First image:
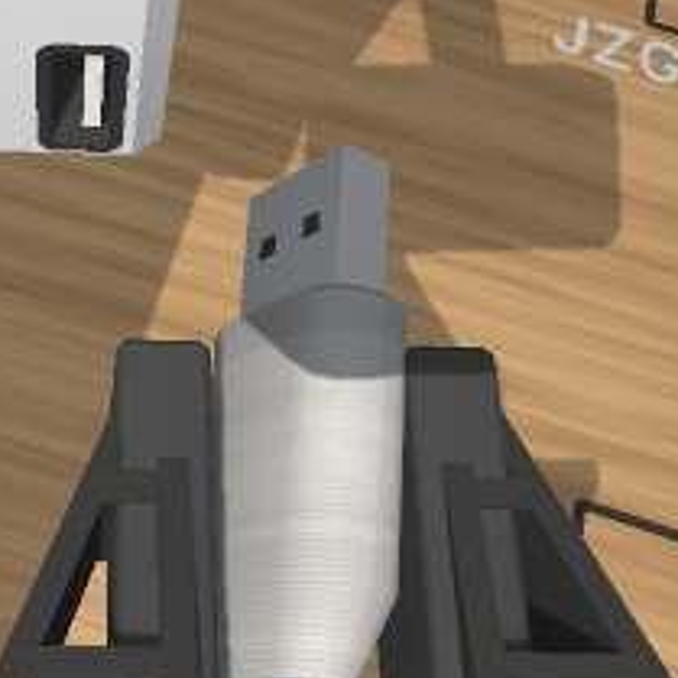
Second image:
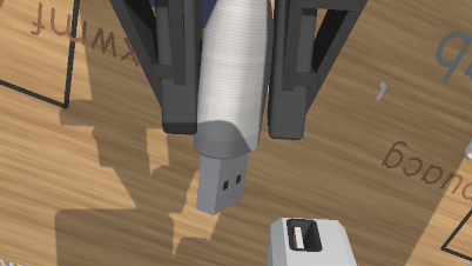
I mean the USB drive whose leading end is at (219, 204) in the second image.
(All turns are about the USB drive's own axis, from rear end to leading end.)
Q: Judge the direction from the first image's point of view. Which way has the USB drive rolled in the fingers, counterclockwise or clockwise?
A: clockwise
